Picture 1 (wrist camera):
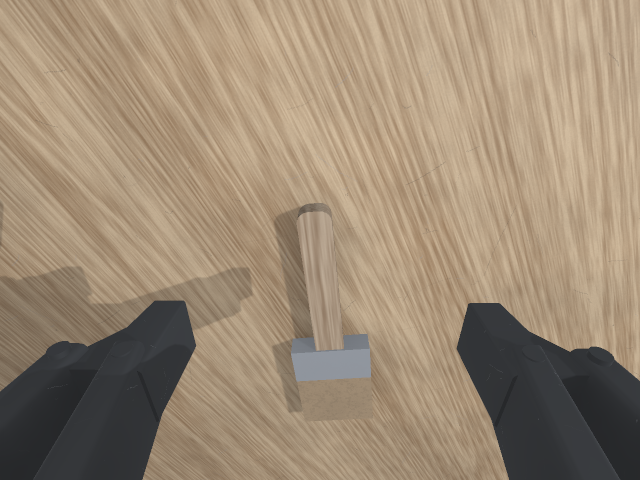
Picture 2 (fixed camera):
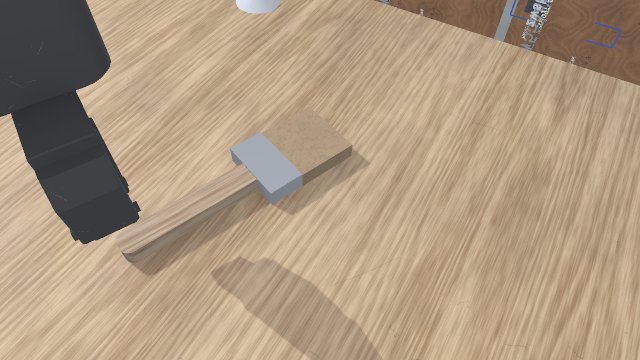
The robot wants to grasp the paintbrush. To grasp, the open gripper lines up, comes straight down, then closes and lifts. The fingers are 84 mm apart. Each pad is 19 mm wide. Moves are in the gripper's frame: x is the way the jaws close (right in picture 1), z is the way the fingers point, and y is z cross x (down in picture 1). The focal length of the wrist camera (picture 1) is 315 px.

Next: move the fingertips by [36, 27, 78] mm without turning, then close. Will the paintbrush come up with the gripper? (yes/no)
no
